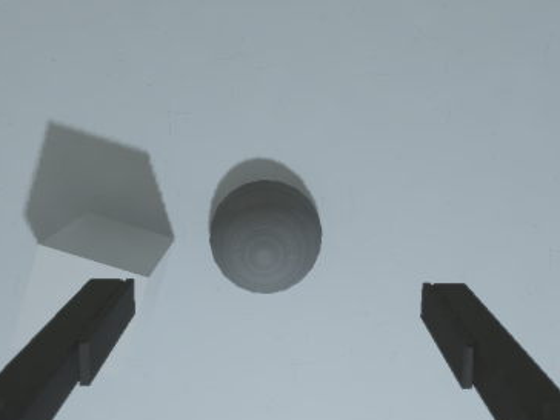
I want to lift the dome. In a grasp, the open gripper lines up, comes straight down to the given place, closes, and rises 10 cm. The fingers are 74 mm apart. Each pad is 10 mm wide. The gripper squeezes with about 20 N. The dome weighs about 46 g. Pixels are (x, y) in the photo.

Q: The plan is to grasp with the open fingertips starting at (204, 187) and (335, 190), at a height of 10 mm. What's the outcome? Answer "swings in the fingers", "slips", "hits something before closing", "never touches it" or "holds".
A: slips
